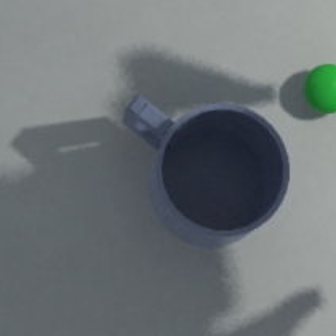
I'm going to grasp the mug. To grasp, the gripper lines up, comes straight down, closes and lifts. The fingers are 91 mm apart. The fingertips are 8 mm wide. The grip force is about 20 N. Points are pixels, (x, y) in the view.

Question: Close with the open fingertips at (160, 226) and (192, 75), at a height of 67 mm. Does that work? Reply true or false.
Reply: true
